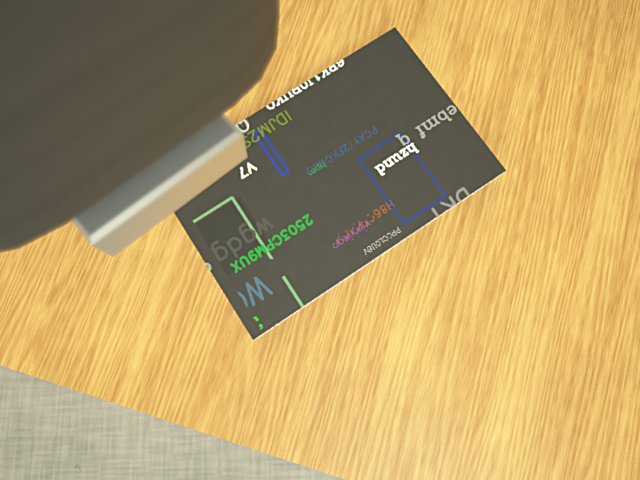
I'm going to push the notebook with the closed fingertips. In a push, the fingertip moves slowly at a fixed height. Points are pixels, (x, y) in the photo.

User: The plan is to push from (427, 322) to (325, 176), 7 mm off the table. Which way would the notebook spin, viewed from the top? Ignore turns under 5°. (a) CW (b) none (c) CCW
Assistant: b
